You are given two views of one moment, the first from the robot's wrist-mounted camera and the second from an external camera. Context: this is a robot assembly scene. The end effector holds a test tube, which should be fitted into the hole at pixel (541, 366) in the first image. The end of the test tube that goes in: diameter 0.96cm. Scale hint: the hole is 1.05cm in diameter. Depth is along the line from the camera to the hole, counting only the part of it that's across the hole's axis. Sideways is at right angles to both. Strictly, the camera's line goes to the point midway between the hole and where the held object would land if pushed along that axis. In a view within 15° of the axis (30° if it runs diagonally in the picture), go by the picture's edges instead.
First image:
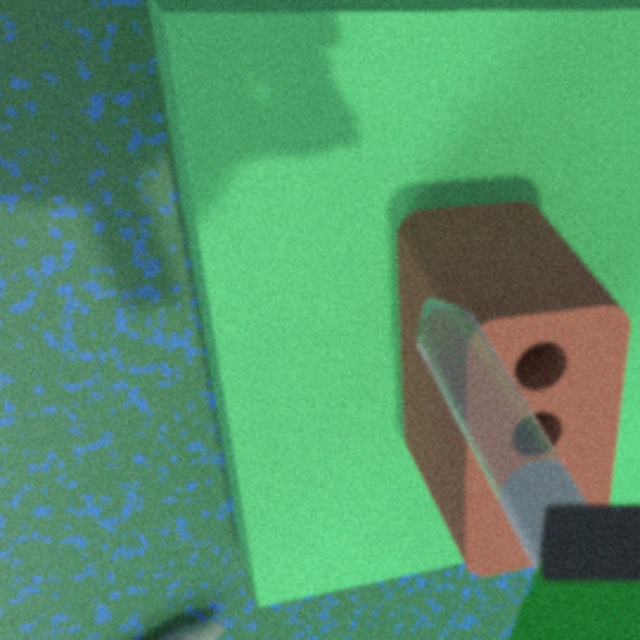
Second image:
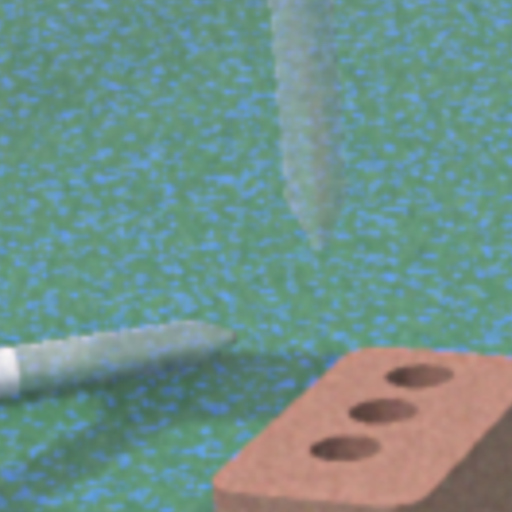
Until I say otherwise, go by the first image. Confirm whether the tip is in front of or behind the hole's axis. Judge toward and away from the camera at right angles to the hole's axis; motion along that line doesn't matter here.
In front
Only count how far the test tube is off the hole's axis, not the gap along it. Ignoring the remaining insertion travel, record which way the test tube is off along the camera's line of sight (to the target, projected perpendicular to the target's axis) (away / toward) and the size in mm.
Toward, 31 mm
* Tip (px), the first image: (431, 305)
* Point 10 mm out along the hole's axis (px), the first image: (561, 396)
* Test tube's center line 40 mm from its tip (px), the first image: (518, 459)
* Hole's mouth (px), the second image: (419, 376)
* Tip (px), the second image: (320, 246)
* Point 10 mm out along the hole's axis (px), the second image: (416, 313)
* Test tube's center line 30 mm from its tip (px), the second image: (306, 62)
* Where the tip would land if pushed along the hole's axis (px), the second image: (324, 316)
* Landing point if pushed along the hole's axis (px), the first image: (410, 270)
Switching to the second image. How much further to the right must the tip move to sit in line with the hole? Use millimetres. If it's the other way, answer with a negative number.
14
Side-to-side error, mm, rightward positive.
-14 mm
